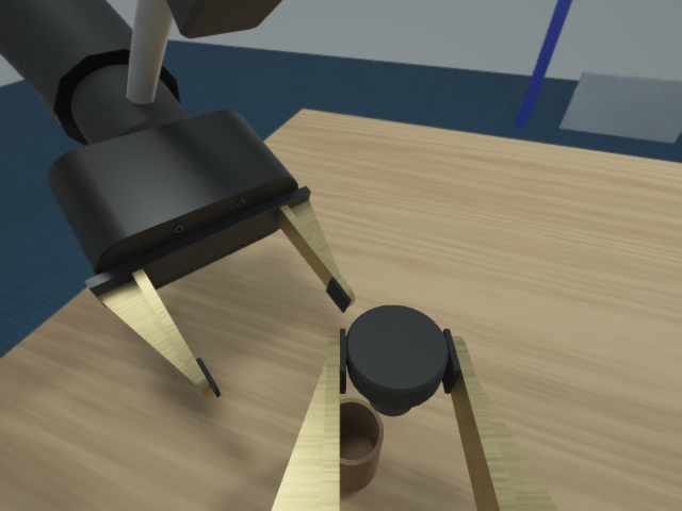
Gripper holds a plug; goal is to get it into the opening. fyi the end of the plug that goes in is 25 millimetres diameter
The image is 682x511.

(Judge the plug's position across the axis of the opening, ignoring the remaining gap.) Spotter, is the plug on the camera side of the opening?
No

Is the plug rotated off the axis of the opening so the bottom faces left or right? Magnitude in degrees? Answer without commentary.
3 degrees right

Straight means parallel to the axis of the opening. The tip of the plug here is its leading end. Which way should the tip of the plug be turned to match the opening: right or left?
Left

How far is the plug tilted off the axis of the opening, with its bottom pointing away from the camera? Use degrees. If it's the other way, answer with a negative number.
1

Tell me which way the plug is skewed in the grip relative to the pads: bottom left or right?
right

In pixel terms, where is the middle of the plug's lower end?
[390, 391]

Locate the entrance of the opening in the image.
[351, 429]

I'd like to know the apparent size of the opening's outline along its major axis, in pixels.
58

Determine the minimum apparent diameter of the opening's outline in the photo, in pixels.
55

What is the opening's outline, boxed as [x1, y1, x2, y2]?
[323, 402, 379, 459]

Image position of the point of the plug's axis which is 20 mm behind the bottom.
[393, 366]

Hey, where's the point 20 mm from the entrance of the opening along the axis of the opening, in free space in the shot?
[352, 410]

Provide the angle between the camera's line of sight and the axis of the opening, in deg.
21

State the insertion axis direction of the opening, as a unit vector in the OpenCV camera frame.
[0.00, 0.73, 0.68]

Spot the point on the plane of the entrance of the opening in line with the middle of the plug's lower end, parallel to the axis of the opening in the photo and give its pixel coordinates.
[384, 420]
